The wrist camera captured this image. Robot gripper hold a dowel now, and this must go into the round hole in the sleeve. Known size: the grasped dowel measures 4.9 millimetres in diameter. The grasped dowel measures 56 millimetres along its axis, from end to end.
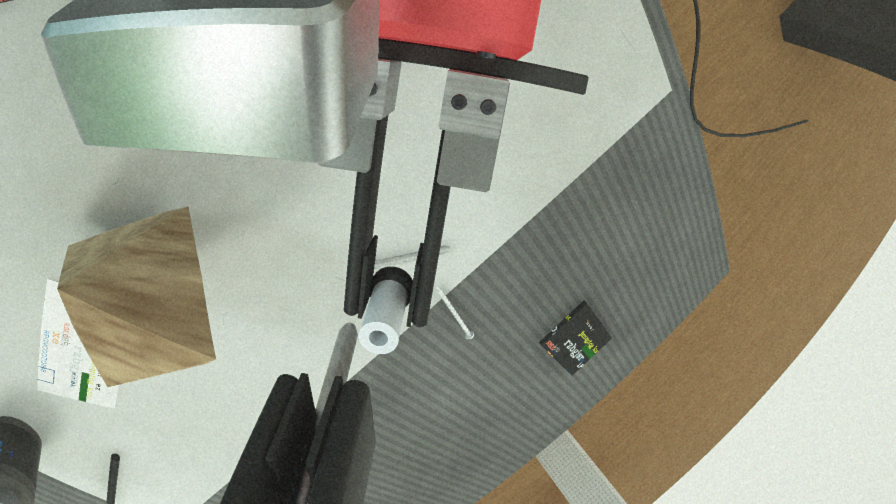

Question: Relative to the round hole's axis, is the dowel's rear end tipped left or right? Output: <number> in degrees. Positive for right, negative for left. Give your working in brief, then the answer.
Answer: Leading end at (350, 327)
50 mm back along its center line: (307, 488)
If it were straight, that would be at (296, 486)
The difference has a component of 11.8 px right
At about 5.63 px/mm, that's 11.8 / 5.63 = 2.1 mm
Its rear end leans asin(2.1 / 50) = 2° that way, so its leading end points left
=> 2

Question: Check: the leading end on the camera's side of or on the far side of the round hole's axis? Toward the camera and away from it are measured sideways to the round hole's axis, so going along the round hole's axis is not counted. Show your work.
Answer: Leading end at (350, 327), round hole at (378, 338)
Gap along the axis ≈ 18.7 mm
Pushed straight in, it lands at (363, 289)
Its miss has a component of 42.0 px towards the camera
Scale that way ≈ 2.75 px/mm
Offset = 42.0 / 2.75 = 15.3 mm
=> camera's side
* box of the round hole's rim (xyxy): [368, 330, 388, 346]
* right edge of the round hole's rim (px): (387, 341)
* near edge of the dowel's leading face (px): (351, 322)
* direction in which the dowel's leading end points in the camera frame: [0.00, -0.45, 0.89]
